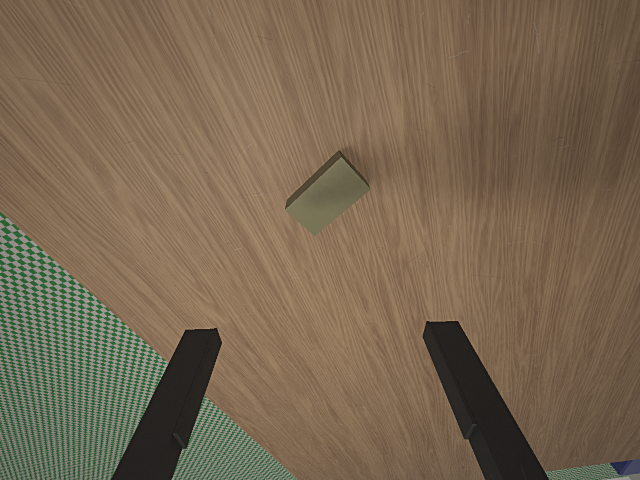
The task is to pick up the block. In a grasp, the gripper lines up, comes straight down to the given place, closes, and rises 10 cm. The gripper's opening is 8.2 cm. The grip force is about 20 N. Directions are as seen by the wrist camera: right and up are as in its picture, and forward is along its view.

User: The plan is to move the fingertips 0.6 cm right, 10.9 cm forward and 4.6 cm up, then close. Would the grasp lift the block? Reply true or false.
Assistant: false
